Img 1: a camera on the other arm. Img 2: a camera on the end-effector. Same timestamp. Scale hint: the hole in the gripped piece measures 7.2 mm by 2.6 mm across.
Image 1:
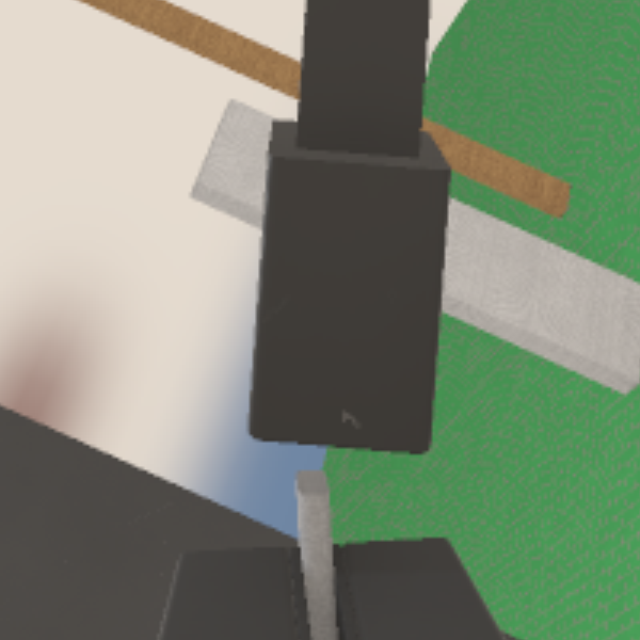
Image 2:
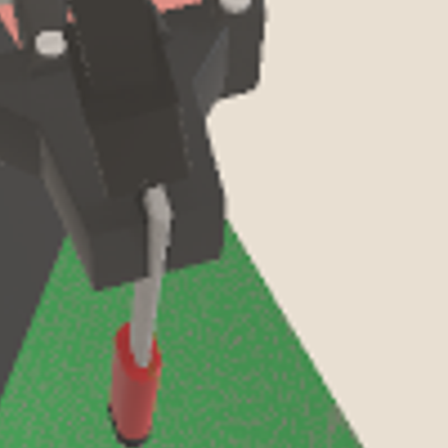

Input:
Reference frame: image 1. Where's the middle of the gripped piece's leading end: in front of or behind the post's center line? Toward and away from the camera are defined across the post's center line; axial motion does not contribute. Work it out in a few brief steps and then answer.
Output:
Image 1: leading end at (335, 403), post at (312, 481)
Image 2: leading end at (135, 140), post at (158, 200)
Let g be the gap along the axis, d the offset away from image 1's camera, and s the offset to the right in image 1
s ≈ 2.0 mm
In image 1 it looks 5.0 mm out along the axis: 0.97 g + 0.26 d = 5.0
In image 2 it looks 7.7 mm out along the axis: 0.4 g - 0.86 d - 0.32 s = 7.7
Solving: g = 6.9 mm, d = -6.5 mm
Answer: In front

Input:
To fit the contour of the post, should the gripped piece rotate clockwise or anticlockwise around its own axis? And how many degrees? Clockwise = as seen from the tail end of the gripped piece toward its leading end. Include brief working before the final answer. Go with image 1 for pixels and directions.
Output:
Across its leading end, its midline runs from (251, 395) to (420, 410)
Matched to the post, that would run from (251, 397) to (419, 408)
So it's rolled about 3° clockwise
Answer: 3° anticlockwise

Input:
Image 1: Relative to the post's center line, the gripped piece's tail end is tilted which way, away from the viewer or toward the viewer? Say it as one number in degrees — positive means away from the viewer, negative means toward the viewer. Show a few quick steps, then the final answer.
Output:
If it were straight, the gripped piece would be seen about 78° from end-on
It's seen about 70° from end-on
Its tail end leans 78 - 70 = 8° toward the viewer, so its leading end points away from the viewer
Answer: -8

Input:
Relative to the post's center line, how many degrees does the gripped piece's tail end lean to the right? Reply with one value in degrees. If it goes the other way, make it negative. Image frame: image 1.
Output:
+7
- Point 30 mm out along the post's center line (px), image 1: (291, 77)
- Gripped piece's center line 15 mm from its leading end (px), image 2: (122, 78)
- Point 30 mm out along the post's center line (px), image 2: (171, 101)
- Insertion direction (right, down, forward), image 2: [0.03, 0.30, 0.95]
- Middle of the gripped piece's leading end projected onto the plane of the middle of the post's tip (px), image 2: (133, 161)
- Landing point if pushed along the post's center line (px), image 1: (341, 506)

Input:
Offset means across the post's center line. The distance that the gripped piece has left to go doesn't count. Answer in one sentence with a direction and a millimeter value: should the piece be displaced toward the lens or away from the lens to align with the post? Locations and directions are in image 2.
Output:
It should be displaced 5.5 mm toward the lens.
